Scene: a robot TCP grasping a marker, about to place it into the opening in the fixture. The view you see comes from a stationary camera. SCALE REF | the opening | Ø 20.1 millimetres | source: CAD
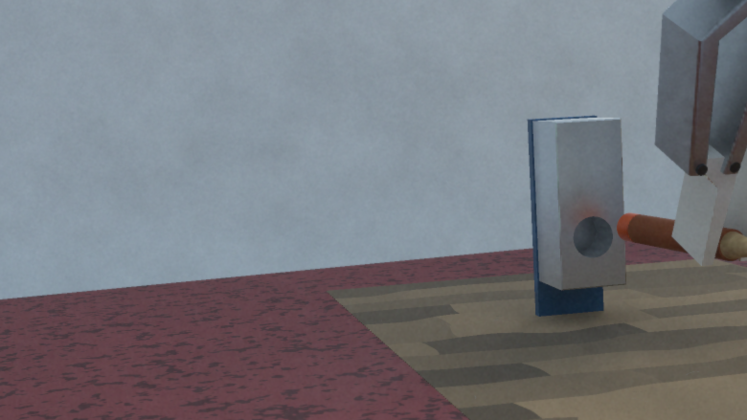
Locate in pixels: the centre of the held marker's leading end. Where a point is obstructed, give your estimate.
[628, 226]

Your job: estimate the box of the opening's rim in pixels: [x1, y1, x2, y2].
[573, 216, 612, 257]

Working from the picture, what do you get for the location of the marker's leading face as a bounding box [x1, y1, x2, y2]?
[617, 214, 638, 238]

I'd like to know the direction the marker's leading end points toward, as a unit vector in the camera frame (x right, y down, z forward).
[-0.38, -0.11, 0.92]

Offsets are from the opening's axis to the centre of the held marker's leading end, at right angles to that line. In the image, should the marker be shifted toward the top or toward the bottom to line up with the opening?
Toward the bottom

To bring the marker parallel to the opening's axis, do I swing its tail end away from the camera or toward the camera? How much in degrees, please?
9.6° toward

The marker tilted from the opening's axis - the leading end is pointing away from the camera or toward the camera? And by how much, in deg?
9.6° toward

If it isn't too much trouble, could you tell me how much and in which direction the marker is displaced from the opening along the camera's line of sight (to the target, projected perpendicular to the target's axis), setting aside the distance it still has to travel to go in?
5 mm away from the camera

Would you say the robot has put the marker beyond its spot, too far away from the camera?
Yes
